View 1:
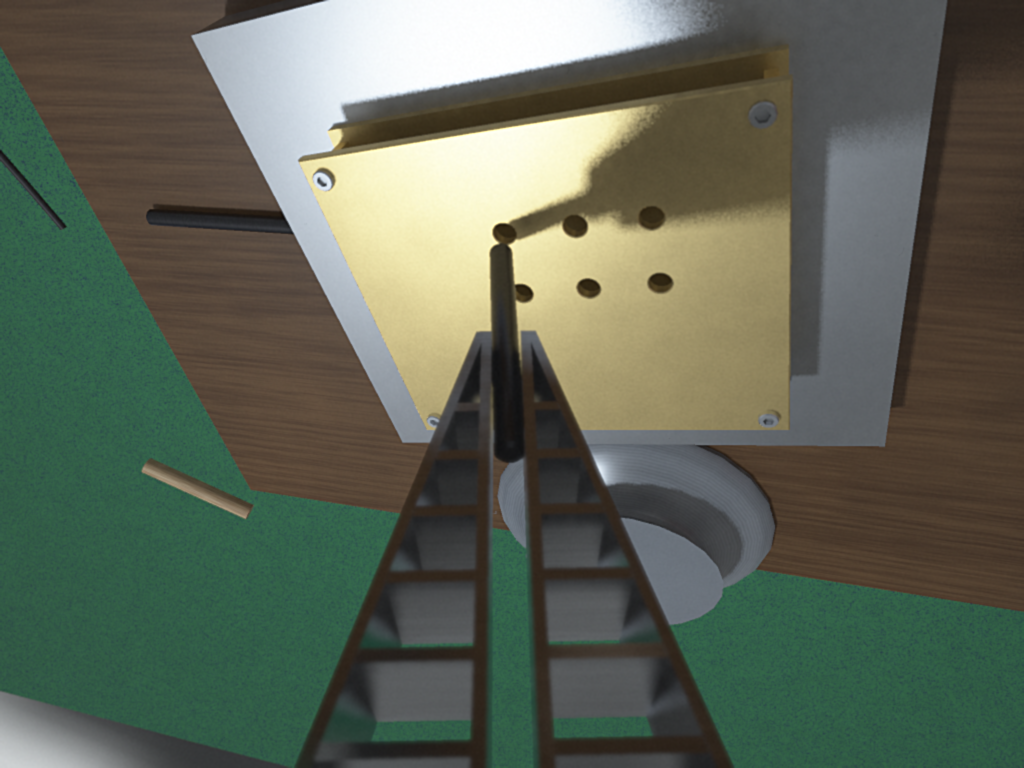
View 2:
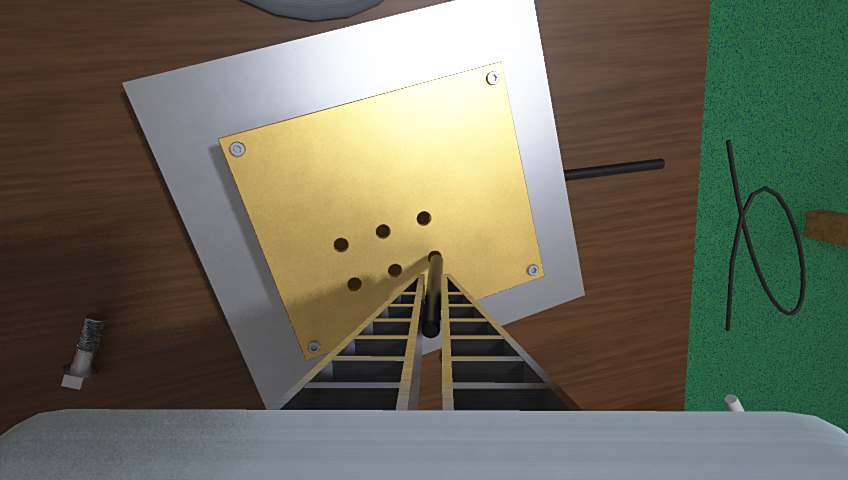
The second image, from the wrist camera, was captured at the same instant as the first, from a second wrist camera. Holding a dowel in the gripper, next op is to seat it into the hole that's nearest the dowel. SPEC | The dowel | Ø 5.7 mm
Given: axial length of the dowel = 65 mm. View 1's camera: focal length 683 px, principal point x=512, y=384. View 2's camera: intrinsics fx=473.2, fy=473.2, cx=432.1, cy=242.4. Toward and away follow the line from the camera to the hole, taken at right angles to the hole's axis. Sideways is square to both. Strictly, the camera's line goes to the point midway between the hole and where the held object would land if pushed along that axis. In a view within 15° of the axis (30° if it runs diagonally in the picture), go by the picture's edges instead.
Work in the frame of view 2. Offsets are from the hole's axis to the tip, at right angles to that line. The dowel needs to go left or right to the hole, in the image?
Right
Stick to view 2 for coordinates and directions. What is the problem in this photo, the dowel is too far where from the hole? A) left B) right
A
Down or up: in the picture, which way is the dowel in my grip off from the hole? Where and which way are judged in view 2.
up
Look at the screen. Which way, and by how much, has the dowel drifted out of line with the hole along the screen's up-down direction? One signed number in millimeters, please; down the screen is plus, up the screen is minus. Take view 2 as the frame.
-0.6 mm
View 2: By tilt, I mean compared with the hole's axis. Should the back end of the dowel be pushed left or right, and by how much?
Right, 16.0°
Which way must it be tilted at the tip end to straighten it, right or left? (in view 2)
left
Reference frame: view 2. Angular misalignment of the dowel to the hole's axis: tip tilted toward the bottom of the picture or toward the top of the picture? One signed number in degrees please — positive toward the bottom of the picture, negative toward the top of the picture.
-1.3
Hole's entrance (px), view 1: x=504, y=234
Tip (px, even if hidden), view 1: x=500, y=251
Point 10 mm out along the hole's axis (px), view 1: x=494, y=256
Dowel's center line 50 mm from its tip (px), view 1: x=507, y=396
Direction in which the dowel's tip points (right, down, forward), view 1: [-0.04, -0.68, 0.73]
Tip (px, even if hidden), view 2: x=436, y=260
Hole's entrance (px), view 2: x=434, y=257
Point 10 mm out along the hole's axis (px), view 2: x=440, y=264
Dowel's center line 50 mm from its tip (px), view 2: x=432, y=309
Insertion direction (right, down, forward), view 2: [-0.24, -0.25, 0.94]
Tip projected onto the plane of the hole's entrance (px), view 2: x=432, y=256
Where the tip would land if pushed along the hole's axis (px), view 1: x=507, y=236
